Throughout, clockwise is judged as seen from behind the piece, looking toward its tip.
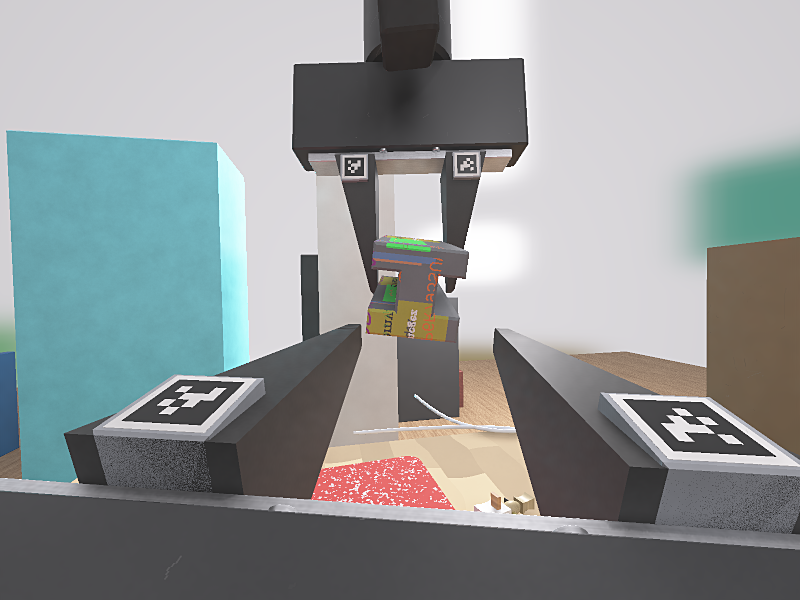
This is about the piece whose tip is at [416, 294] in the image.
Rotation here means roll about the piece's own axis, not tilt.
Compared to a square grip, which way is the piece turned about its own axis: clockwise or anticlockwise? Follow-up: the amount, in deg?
anticlockwise, 7.2°
